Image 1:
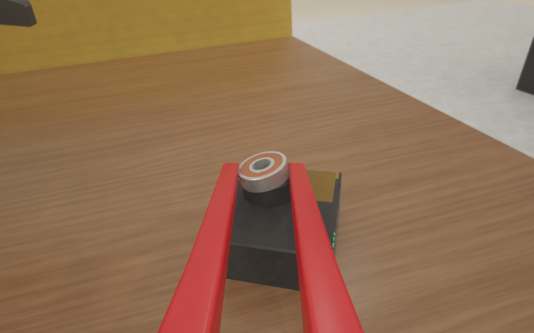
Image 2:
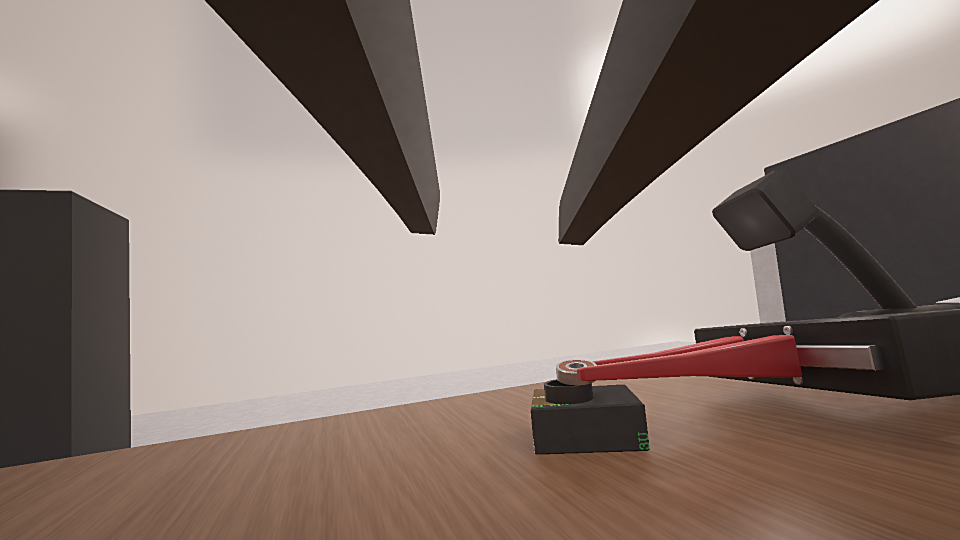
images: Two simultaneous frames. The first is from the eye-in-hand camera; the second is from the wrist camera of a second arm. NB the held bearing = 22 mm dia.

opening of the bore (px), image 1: (269, 174)
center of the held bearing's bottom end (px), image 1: (265, 177)
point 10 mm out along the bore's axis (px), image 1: (267, 155)
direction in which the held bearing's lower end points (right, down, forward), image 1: [0.27, 0.83, 0.49]
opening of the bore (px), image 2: (567, 382)
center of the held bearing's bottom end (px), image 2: (576, 377)
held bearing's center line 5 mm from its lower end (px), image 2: (576, 368)
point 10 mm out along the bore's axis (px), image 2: (565, 363)
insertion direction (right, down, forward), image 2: [0.08, 0.99, -0.09]
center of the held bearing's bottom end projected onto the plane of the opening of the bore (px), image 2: (577, 381)
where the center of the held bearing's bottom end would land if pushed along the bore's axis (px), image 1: (266, 181)
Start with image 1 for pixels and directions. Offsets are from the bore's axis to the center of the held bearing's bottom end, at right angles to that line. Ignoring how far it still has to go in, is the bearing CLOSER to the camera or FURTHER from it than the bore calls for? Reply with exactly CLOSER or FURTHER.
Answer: CLOSER
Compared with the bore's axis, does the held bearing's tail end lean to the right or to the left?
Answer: left
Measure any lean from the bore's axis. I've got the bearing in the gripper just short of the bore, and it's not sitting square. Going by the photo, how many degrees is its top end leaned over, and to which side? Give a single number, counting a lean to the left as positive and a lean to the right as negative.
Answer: 11.0°
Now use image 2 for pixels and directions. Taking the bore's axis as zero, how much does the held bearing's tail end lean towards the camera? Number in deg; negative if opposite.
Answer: +11.0
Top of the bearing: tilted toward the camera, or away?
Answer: Toward
